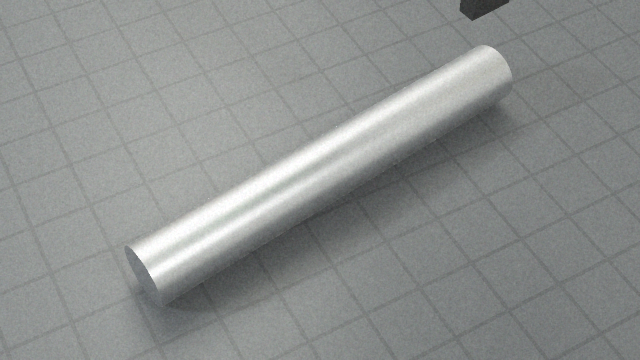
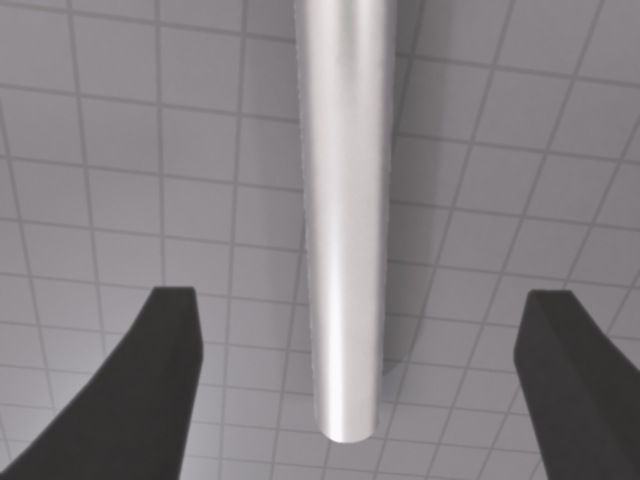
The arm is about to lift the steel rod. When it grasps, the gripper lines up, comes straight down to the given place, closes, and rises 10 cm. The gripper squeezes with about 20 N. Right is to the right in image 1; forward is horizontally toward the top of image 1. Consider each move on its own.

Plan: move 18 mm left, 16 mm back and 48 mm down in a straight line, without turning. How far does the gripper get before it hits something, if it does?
All the way

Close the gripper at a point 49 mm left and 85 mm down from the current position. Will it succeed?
No.
